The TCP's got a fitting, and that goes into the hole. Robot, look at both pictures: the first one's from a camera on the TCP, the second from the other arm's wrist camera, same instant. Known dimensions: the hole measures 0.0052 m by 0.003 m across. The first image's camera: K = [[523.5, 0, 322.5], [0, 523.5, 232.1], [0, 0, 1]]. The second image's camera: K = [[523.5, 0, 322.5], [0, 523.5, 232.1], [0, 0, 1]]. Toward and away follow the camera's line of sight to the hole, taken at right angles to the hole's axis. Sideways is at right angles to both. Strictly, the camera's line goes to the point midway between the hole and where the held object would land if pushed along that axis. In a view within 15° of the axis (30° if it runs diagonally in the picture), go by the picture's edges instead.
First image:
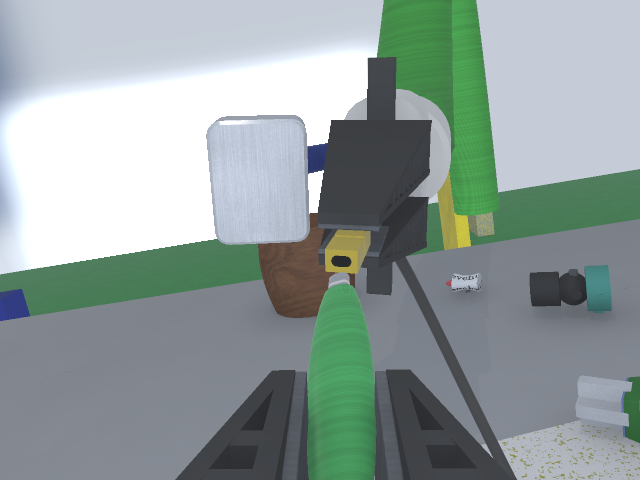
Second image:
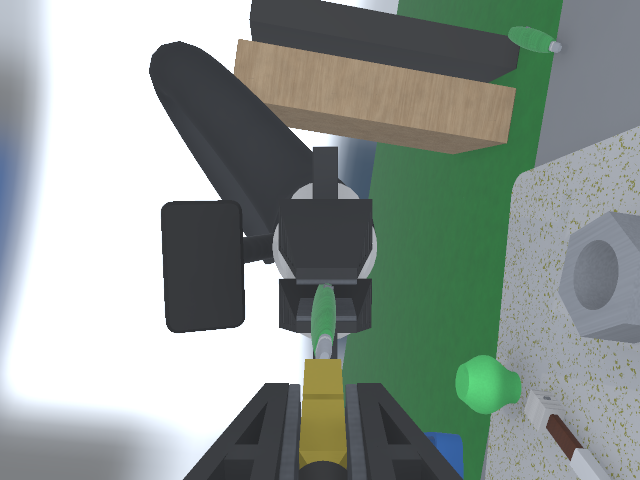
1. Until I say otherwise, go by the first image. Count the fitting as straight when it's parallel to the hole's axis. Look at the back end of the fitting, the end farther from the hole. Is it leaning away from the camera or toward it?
Toward it
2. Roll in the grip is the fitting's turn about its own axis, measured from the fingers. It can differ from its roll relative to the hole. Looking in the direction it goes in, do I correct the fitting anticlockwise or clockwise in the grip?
clockwise
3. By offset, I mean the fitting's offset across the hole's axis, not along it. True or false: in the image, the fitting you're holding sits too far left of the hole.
False
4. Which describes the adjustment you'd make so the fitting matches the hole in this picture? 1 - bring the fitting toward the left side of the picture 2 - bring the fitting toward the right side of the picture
1
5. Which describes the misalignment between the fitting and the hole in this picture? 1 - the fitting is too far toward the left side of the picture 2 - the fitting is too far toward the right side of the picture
2
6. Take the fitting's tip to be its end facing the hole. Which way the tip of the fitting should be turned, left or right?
It should be turned to the right.
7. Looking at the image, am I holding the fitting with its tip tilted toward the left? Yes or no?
Yes
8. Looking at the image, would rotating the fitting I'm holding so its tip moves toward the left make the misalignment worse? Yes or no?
Yes
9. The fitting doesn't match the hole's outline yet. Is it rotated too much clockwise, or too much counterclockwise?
It's rotated too much counterclockwise.
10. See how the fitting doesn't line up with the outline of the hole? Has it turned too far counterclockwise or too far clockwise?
counterclockwise
